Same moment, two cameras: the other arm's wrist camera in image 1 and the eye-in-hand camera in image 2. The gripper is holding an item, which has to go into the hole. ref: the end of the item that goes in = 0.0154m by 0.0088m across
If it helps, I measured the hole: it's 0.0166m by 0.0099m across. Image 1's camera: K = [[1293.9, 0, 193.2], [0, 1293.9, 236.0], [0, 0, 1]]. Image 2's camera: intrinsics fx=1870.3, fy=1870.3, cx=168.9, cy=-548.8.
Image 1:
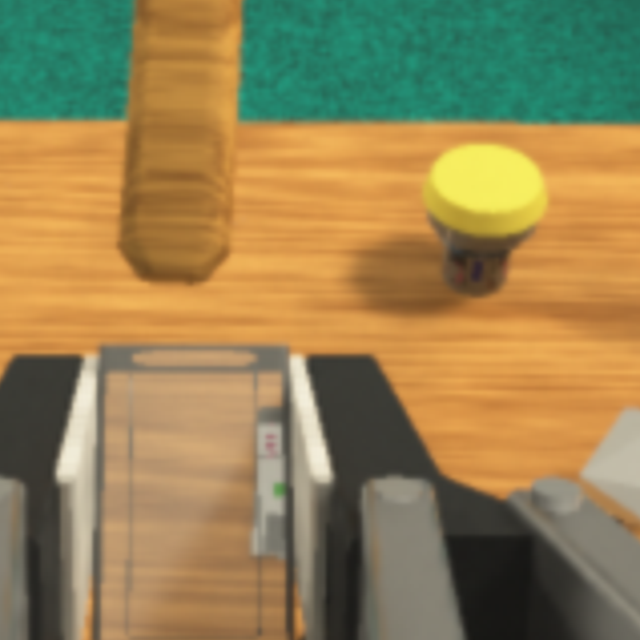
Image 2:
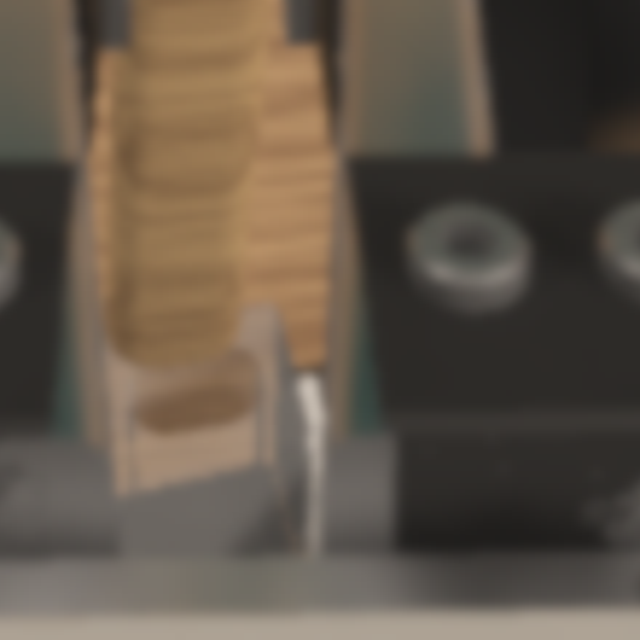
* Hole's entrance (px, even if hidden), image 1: [193, 359]
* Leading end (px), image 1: [172, 278]
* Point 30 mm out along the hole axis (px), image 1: [193, 147]
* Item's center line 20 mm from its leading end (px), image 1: [180, 140]
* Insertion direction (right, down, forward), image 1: [0.00, 0.95, -0.31]
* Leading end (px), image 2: [171, 346]
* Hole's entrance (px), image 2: [195, 388]
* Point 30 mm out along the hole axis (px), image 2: [193, 238]
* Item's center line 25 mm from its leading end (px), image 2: [179, 214]
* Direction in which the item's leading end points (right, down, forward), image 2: [-0.03, 0.83, 0.55]
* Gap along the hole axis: 10.9 mm
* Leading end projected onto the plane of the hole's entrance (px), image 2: [172, 397]
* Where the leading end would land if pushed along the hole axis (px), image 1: [171, 358]
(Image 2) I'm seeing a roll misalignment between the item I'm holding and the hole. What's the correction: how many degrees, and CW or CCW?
4° CCW
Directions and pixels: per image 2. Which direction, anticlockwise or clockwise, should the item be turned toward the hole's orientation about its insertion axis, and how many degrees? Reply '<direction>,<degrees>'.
anticlockwise,4
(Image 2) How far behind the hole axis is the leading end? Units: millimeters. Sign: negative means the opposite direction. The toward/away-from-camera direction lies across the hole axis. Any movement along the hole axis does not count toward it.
-1.0
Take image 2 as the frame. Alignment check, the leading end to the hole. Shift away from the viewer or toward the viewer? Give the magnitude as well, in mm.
Away, 1.0 mm
